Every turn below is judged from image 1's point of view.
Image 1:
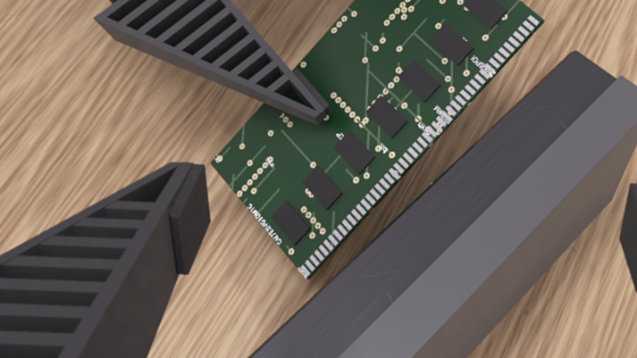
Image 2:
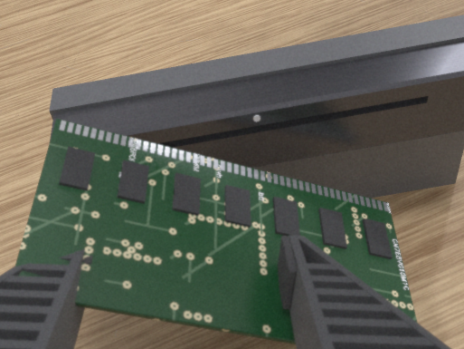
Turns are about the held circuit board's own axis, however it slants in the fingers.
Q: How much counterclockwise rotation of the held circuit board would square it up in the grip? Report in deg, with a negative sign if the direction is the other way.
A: -16
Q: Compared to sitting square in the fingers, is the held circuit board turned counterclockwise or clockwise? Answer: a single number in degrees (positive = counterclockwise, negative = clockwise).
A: 16
